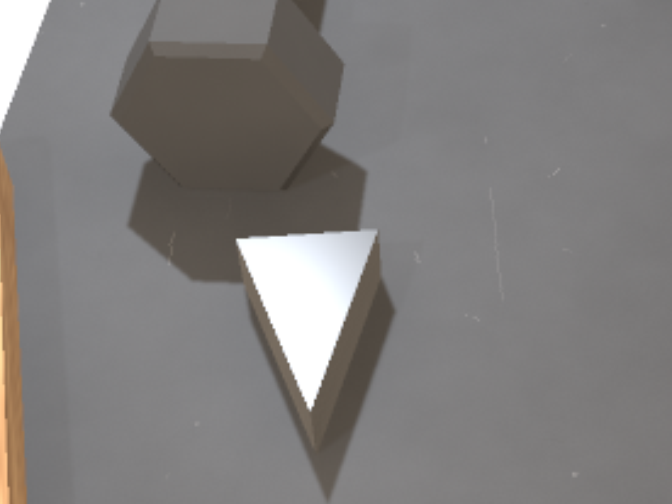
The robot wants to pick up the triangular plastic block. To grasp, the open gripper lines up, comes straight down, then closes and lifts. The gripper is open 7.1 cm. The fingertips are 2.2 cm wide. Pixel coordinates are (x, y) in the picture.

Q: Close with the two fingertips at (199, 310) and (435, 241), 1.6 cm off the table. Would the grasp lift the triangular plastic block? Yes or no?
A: Yes
